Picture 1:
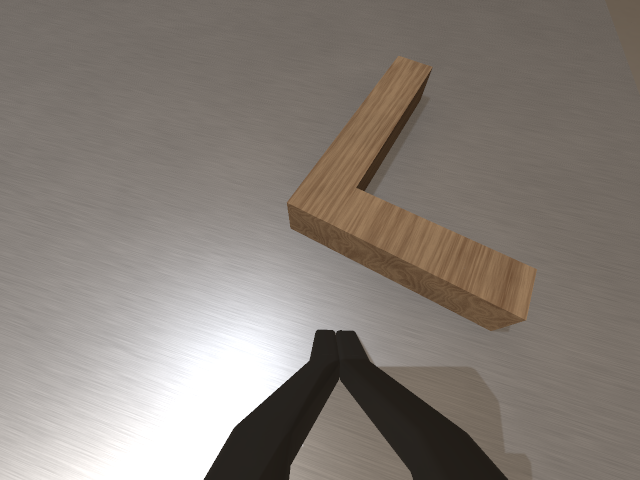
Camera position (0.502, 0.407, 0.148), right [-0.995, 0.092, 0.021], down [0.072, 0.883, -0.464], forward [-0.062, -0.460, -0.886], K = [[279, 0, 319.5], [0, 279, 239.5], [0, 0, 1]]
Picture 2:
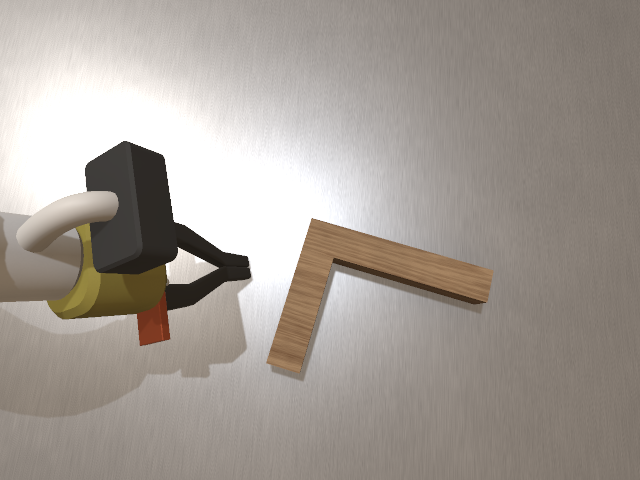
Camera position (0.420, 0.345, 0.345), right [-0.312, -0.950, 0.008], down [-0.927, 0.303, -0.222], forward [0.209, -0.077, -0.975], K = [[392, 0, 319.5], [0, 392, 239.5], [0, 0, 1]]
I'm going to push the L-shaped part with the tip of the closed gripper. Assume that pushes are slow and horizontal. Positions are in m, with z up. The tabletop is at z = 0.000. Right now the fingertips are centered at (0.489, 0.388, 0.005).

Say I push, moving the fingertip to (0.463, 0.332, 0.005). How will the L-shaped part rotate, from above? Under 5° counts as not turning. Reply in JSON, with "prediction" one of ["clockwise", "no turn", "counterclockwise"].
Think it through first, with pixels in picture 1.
The push goes from (335, 339) to (368, 235).
In picture 1, it goes mostly up.
The center of mass is at (385, 178). Projected to the push's height, it's at (382, 186).
The push's line passes through the center of mass.
Pushing up, through the center of mass, slides it with almost no turn.
Answer: {"prediction": "no turn"}

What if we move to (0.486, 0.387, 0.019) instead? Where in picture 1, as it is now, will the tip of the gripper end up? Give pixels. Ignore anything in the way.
(345, 331)
